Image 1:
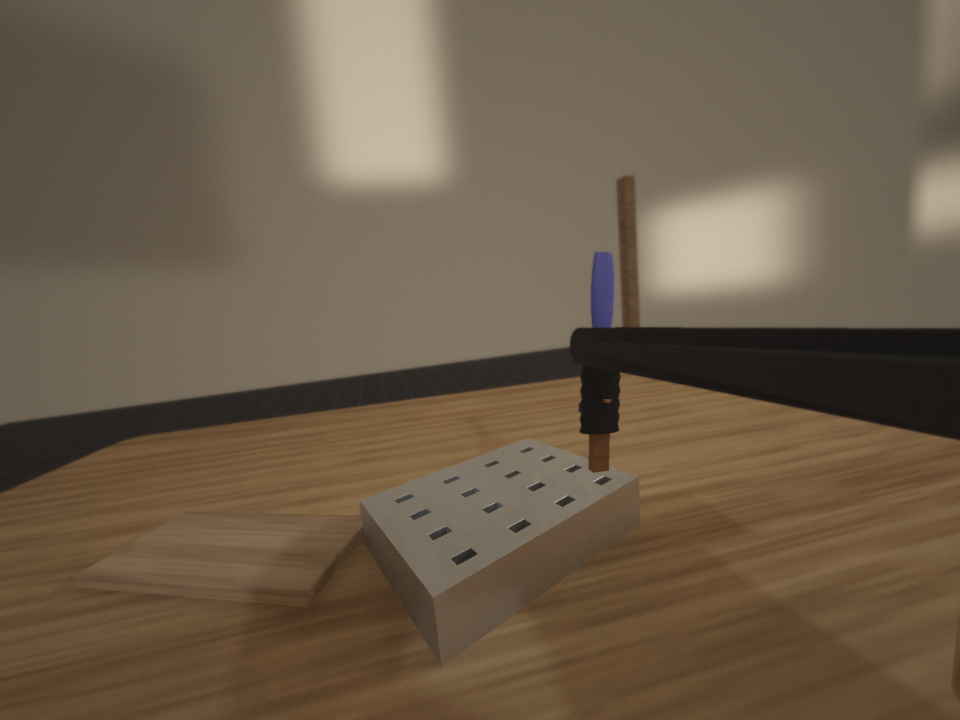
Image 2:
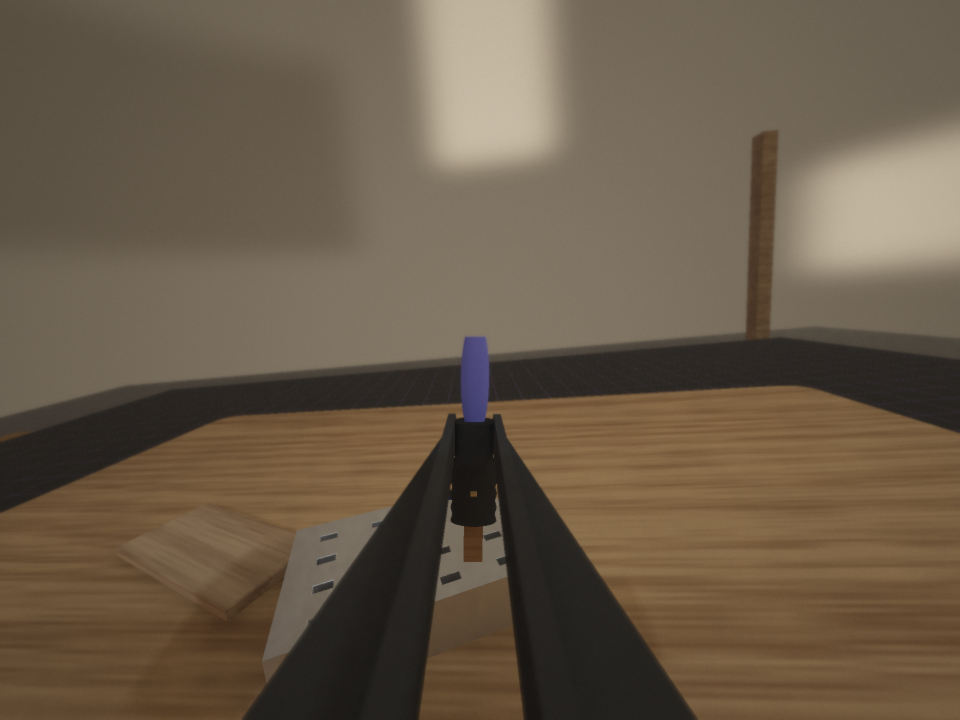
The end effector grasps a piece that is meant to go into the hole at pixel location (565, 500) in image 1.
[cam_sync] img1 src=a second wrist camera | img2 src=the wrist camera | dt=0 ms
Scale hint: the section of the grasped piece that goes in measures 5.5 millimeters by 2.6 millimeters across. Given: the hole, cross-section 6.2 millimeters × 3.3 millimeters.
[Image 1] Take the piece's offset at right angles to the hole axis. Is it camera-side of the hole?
Yes.
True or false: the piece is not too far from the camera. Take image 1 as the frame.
True
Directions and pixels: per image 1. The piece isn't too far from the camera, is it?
No, it isn't.
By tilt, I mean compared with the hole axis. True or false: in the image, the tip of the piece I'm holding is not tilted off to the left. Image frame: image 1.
False
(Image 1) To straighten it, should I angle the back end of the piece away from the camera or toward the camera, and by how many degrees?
Toward the camera, 4 degrees
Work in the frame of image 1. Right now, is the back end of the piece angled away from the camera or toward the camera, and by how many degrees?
Away from the camera, 4 degrees
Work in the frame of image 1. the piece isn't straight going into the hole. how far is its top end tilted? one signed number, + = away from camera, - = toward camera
+4°
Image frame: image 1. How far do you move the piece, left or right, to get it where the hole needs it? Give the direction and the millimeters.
10.7 mm left
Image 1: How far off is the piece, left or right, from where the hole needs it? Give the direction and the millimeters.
10.7 mm right
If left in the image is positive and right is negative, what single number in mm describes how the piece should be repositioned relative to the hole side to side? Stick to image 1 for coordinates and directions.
+10.7 mm
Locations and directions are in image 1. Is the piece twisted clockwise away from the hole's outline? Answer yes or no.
Yes
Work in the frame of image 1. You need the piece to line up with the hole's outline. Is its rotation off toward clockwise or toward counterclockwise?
It's off toward clockwise.
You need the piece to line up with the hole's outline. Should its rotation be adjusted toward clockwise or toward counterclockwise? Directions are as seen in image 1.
It should be adjusted toward counterclockwise.
